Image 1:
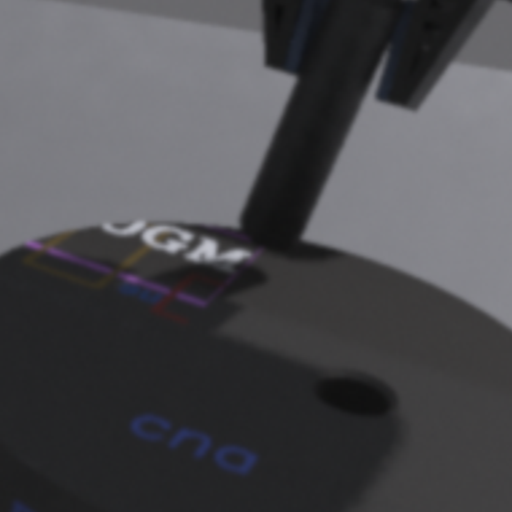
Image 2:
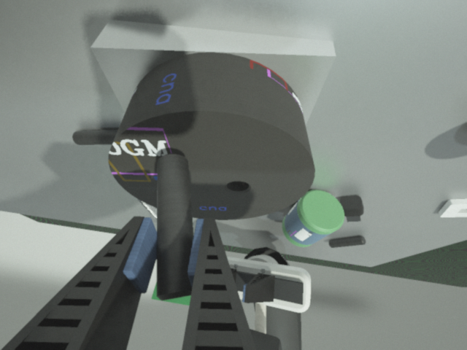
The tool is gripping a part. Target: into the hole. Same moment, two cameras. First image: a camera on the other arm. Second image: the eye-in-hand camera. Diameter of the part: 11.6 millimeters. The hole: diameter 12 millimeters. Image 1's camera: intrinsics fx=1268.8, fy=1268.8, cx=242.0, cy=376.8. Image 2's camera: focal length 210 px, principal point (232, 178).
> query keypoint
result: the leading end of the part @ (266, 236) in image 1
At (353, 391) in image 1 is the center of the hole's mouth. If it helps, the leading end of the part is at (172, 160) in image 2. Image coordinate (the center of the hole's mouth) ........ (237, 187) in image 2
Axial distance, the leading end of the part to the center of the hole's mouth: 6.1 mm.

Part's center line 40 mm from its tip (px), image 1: (356, 29)
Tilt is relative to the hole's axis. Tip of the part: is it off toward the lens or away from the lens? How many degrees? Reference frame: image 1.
Away from the lens, 5.0°
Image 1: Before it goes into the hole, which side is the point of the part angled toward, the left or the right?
It's angled toward the left.
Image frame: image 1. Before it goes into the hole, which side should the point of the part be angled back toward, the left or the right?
It should be angled back toward the right.
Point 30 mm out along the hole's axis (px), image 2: (237, 244)
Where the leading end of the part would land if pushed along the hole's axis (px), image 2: (175, 148)
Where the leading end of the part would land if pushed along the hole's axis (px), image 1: (259, 267)
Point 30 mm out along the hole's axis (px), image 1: (404, 210)
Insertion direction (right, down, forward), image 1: [-0.20, 0.85, 0.48]
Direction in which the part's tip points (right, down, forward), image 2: [-0.16, -0.87, 0.47]
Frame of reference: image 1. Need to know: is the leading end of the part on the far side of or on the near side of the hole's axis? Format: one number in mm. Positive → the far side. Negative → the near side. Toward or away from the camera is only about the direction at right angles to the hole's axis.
36.6
